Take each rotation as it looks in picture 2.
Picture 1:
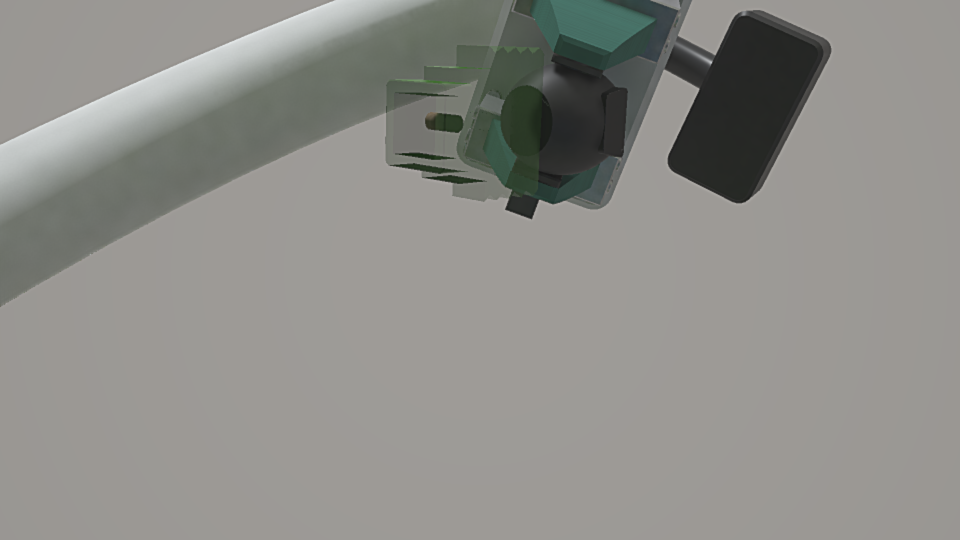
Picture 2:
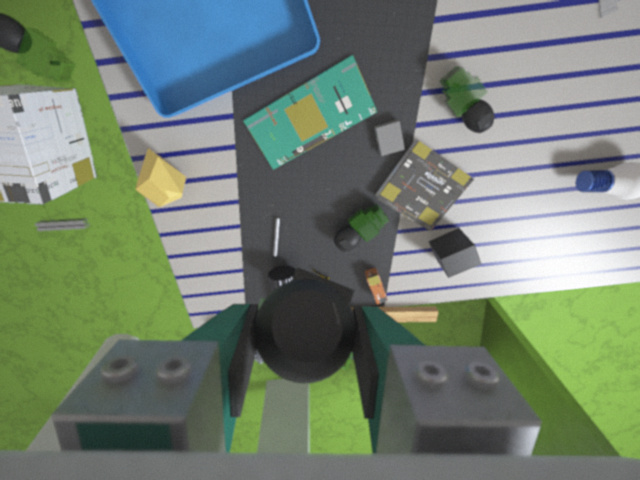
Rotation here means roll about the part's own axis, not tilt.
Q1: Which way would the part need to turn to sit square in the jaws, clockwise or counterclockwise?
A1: Counterclockwise
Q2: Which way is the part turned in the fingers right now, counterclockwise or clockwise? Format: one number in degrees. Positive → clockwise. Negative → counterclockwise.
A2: +21
